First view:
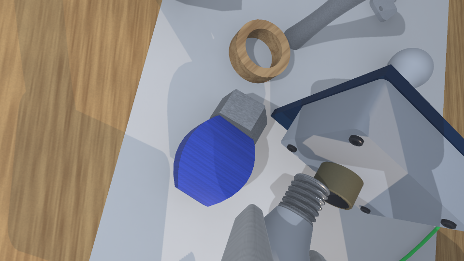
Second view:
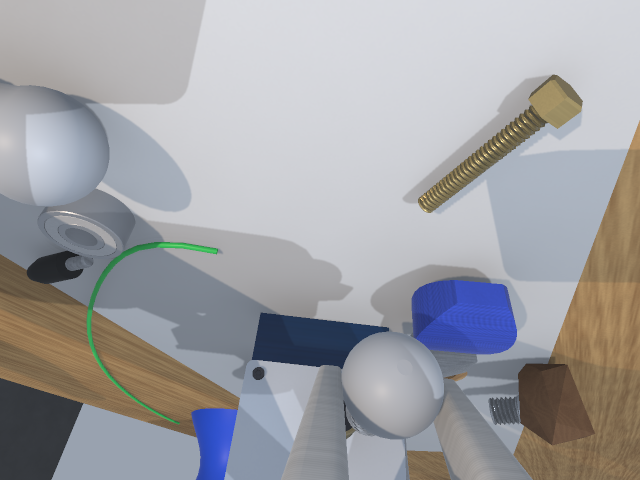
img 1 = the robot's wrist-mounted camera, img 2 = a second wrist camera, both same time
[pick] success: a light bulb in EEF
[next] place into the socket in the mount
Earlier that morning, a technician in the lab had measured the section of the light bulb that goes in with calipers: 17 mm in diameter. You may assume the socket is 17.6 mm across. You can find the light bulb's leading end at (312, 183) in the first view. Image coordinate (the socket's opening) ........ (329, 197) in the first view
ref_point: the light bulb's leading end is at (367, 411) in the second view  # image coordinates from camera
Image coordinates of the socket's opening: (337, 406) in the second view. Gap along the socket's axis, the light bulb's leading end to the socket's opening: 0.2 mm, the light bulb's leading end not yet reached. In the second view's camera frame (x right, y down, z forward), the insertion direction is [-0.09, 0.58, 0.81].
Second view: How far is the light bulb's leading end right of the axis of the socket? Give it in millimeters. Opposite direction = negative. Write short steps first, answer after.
Leading end at (367, 411), socket at (337, 406)
Gap along the axis ≈ 0.2 mm
Pushed straight in, it lands at (367, 411)
Its miss has a component of 30.3 px right
Scale that way ≈ 2.72 px/mm
Offset = 30.3 / 2.72 = 11.1 mm
=> 11.1
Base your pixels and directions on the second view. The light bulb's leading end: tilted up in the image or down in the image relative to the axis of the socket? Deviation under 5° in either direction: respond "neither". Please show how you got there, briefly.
Leading end at (367, 411)
30 mm back along its center line: (386, 388)
If it were straight, that would be at (386, 388)
The difference has a component of 0.0 px down in the image
At about 3.45 px/mm, that's 0.0 / 3.45 = 0.0 mm
Its rear end leans asin(0.0 / 30) = 0° that way
=> neither
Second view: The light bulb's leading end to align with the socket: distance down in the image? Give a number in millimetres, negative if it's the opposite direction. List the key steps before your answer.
Leading end at (367, 411), socket at (337, 406)
Gap along the axis ≈ 0.2 mm
Pushed straight in, it lands at (367, 411)
Its miss has a component of 4.5 px down in the image
Scale that way ≈ 2.93 px/mm
Offset = 4.5 / 2.93 = 1.5 mm
=> -1.5
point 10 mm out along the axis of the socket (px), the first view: (319, 216)
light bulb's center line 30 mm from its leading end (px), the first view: (279, 245)
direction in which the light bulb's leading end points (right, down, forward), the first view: [0.54, -0.78, 0.31]
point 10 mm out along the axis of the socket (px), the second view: (340, 399)
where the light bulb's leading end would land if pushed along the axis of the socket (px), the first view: (312, 183)
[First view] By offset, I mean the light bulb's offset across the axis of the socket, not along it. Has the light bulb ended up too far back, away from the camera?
No
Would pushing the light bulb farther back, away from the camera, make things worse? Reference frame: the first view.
No
